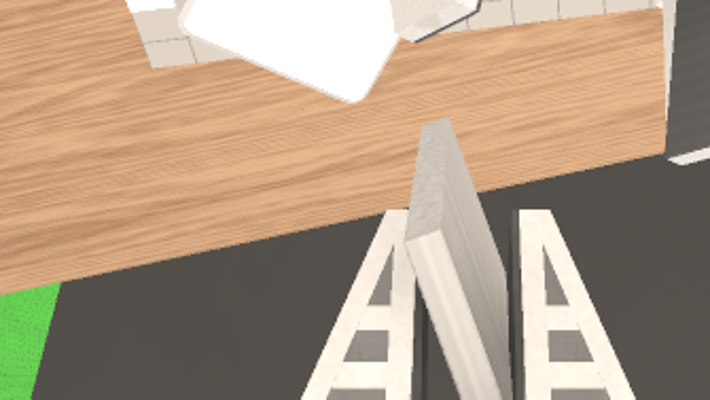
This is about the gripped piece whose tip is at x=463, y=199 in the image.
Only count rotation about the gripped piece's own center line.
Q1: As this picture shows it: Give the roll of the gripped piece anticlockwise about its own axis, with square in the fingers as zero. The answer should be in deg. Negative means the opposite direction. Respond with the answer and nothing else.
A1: 20
